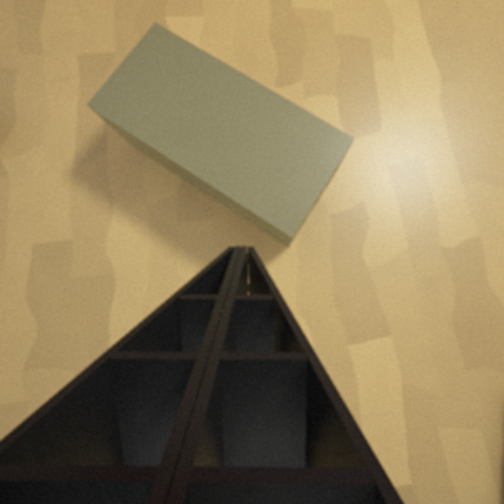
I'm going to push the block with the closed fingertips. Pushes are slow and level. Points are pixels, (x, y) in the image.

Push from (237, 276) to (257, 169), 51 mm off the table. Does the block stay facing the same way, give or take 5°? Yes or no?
No
